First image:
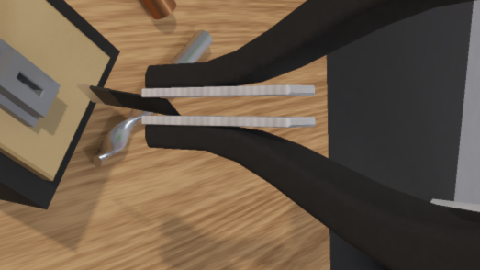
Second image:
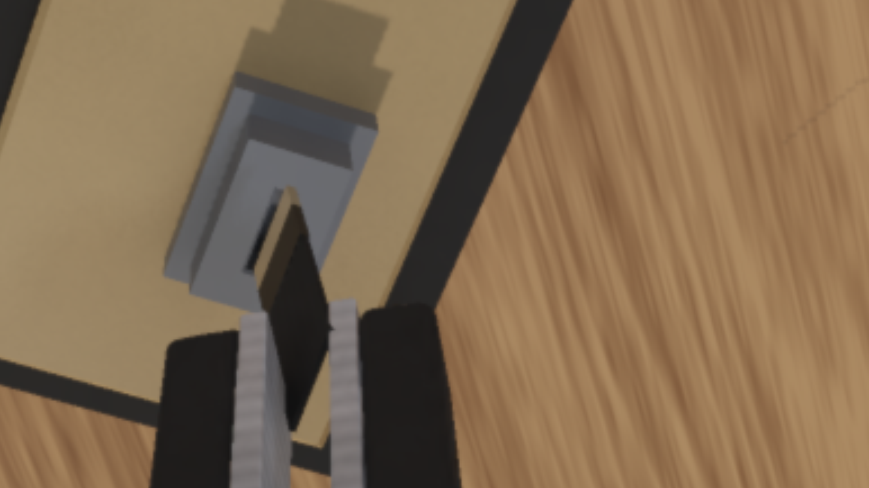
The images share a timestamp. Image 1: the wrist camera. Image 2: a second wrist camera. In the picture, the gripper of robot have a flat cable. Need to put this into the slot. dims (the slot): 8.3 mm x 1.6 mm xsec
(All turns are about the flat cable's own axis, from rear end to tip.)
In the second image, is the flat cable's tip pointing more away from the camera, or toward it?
away

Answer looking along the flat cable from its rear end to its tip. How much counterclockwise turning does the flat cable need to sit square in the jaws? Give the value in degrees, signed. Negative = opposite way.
+31
